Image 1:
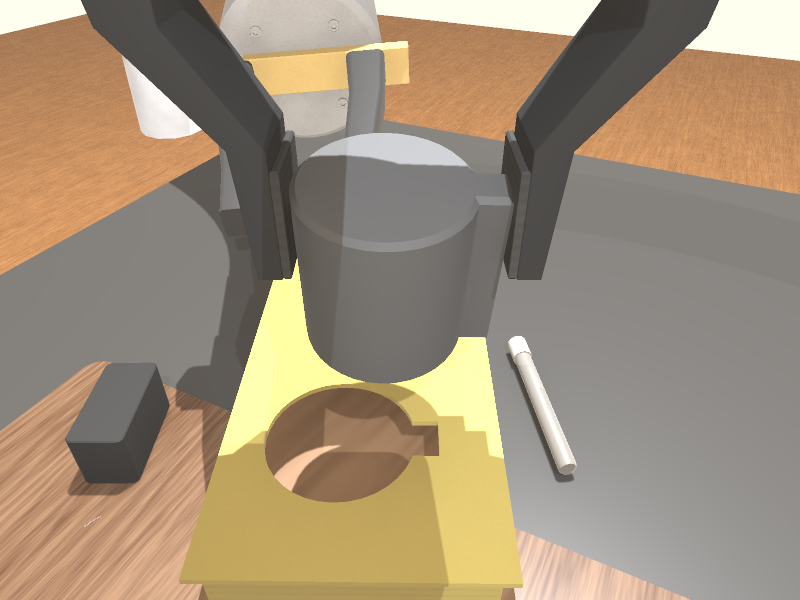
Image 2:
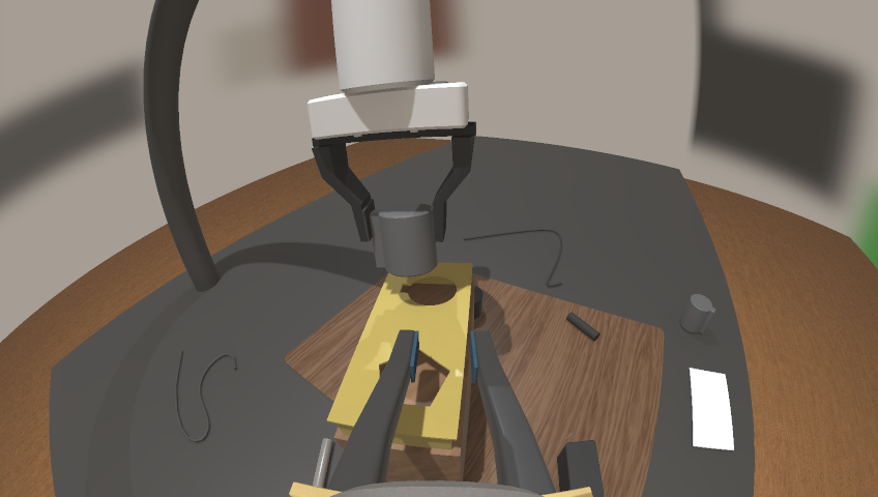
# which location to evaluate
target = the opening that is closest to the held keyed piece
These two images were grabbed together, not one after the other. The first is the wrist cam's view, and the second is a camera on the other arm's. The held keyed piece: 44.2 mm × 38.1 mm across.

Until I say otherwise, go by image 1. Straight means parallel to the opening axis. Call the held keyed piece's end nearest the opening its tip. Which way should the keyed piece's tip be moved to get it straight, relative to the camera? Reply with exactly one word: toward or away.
toward
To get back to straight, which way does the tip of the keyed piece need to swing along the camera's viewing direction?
Toward the camera
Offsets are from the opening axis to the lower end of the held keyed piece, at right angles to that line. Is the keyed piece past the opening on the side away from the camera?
Yes
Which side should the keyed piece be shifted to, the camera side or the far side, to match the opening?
The camera side, 10.1 mm.
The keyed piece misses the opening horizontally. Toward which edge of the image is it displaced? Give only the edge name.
right
